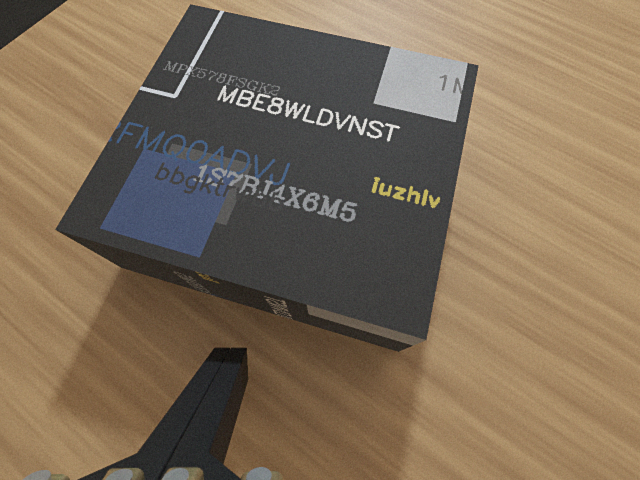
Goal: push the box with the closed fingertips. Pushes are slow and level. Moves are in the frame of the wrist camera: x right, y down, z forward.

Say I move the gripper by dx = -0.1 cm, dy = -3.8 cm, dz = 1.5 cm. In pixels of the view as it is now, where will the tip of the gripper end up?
[238, 254]

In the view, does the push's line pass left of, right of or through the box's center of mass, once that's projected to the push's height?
Left of it

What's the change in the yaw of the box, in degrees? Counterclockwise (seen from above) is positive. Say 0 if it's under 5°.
-7

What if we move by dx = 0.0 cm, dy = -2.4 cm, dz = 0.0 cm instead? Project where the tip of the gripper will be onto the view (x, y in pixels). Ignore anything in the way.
[231, 296]

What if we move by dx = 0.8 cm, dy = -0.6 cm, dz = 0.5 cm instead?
[257, 342]
